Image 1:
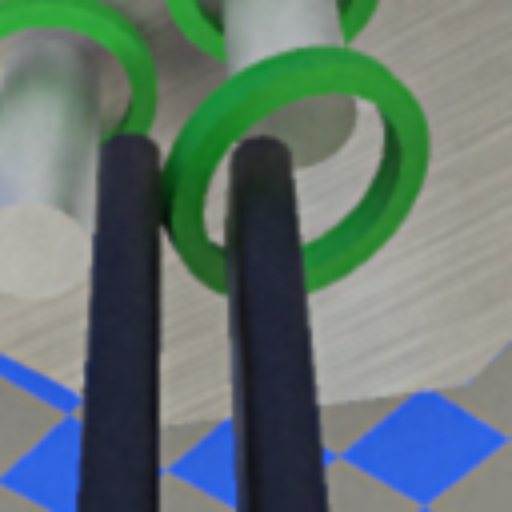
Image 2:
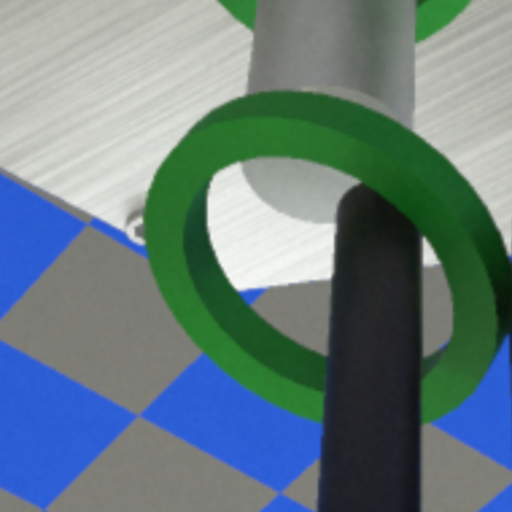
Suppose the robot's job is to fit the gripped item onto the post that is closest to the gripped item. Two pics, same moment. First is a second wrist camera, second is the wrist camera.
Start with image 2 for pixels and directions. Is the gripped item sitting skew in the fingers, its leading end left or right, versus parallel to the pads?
right
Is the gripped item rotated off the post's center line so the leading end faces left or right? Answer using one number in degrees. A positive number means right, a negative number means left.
22
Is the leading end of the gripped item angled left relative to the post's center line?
no
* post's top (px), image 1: (293, 116)
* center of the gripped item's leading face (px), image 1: (288, 167)
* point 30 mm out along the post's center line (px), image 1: (312, 259)
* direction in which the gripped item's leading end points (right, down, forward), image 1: [-0.37, -0.51, 0.78]
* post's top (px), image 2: (326, 156)
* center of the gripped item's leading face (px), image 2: (337, 250)
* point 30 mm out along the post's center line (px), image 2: (310, 380)
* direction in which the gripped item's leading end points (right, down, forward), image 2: [0.37, -0.54, 0.75]
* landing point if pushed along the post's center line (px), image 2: (342, 162)
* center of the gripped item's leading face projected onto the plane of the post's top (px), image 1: (282, 111)
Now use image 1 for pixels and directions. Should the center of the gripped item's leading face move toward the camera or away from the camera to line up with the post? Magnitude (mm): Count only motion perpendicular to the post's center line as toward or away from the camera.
away, 1 mm
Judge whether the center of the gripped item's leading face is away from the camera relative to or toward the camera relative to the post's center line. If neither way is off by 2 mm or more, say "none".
none
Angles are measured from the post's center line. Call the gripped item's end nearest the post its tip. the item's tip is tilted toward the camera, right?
yes
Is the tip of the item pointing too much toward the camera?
Yes
